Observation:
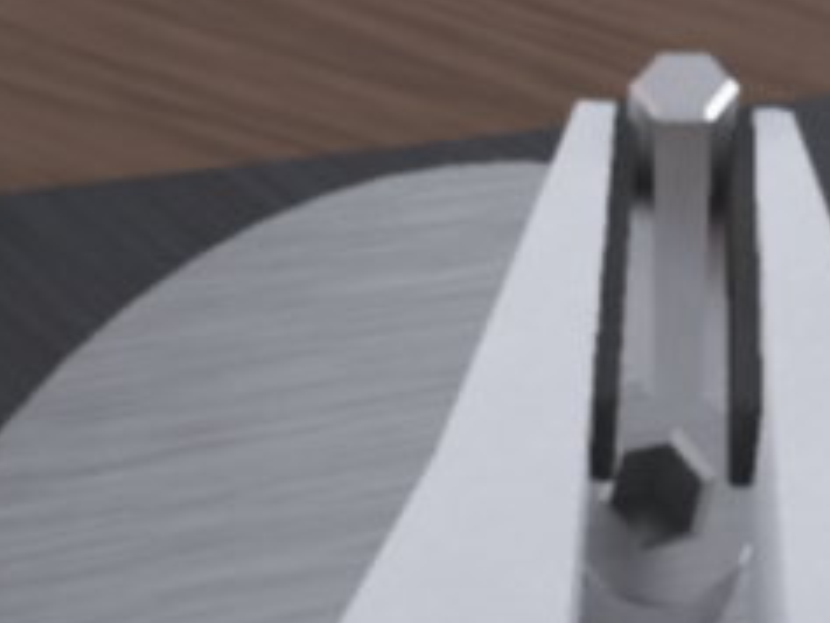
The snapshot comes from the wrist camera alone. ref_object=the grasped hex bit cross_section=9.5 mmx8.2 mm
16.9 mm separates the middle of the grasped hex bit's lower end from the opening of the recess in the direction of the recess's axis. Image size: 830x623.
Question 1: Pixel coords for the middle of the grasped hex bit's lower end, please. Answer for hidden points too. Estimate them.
[677, 366]
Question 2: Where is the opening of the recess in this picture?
[658, 486]
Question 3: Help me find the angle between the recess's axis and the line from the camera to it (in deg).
26°
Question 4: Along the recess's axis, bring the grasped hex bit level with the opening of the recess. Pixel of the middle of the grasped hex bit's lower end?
[652, 454]
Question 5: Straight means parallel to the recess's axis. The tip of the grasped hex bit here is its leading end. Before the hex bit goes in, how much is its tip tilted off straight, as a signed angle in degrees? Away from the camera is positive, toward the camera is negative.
-8°
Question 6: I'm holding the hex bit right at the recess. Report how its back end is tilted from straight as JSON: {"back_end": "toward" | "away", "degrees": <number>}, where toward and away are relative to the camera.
{"back_end": "away", "degrees": 8}
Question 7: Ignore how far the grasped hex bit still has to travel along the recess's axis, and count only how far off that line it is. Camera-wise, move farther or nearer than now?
Nearer
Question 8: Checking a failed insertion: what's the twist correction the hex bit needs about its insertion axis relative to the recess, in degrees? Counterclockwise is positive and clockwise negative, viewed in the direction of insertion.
16°
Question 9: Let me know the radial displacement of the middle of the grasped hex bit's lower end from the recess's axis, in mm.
3.2 mm
